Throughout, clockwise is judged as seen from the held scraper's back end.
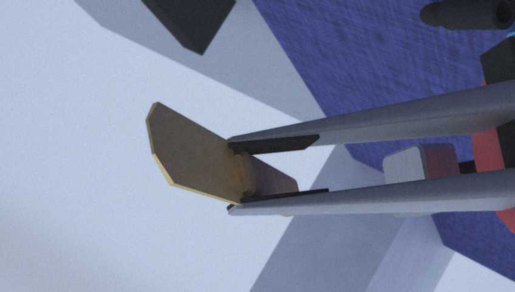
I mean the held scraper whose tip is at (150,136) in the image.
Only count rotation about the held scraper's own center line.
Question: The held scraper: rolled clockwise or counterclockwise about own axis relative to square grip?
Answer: Clockwise
